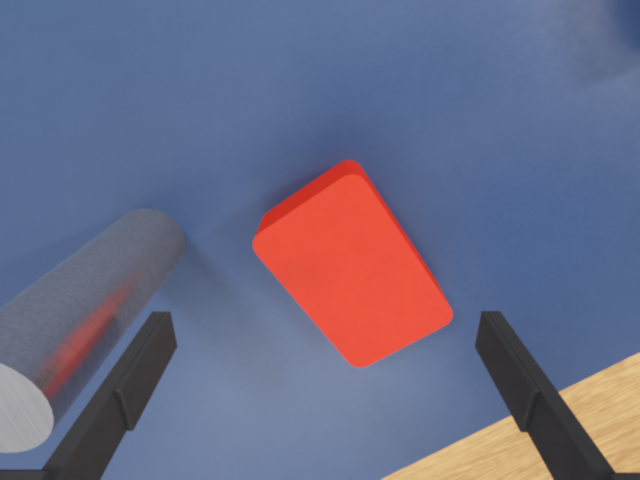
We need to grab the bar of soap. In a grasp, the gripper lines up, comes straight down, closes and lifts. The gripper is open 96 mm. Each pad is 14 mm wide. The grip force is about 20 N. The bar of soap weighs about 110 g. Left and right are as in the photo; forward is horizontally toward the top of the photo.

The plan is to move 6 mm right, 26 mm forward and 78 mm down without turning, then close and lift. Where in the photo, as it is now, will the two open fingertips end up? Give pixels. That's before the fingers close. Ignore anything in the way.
(236, 181) and (439, 180)

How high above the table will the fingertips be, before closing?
6 mm

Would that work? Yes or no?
No

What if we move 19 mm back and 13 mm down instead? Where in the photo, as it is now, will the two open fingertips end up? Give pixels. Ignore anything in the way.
(194, 350) and (456, 350)

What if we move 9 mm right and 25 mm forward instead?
(193, 260) and (523, 259)

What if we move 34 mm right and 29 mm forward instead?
(278, 246) and (616, 245)

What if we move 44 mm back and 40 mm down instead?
(220, 352) and (429, 352)

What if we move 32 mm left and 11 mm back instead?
(84, 356) and (375, 356)

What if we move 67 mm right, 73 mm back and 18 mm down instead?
(368, 440) and (590, 441)

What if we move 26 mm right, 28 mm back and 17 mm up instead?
(253, 437) and (567, 438)
